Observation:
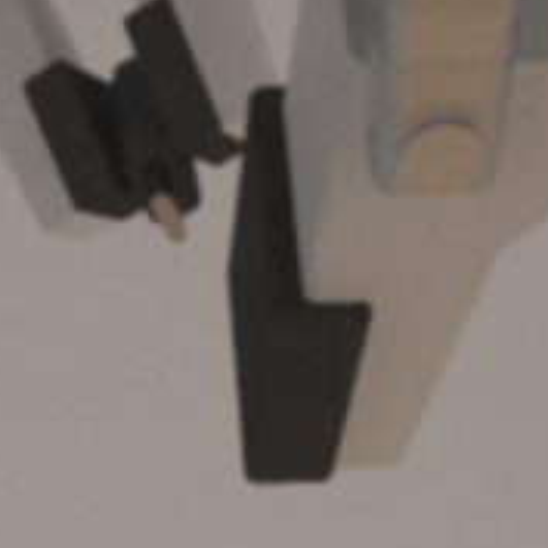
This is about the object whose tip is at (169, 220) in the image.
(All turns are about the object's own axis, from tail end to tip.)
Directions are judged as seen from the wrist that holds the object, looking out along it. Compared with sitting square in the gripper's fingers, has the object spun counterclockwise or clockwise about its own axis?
counterclockwise

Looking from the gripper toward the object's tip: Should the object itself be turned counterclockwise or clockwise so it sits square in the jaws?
clockwise

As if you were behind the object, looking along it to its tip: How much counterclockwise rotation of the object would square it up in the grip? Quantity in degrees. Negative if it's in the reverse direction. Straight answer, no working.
-6

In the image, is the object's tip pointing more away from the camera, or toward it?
toward
